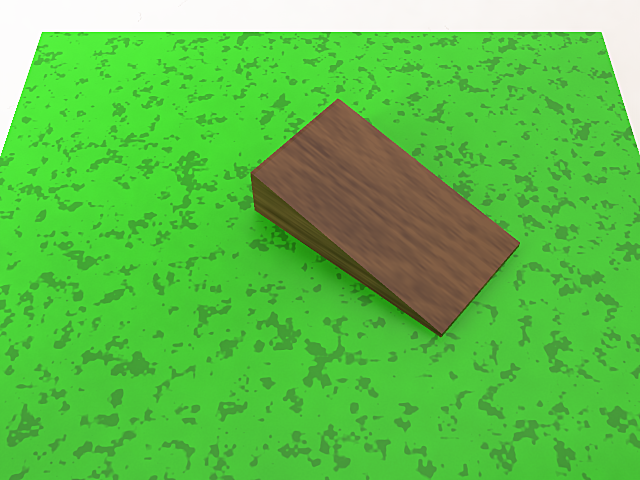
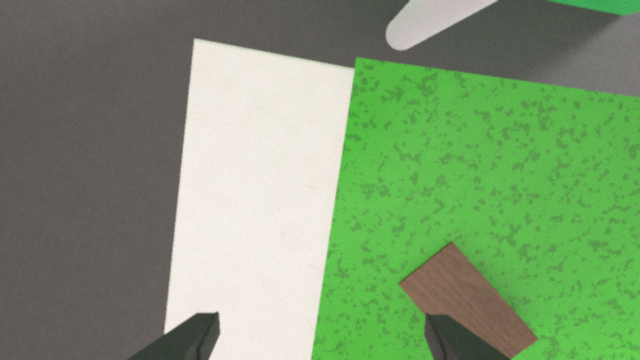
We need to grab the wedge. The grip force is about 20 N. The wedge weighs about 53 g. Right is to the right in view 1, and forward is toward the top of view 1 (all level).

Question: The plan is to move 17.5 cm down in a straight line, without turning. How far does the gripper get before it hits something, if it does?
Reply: All the way
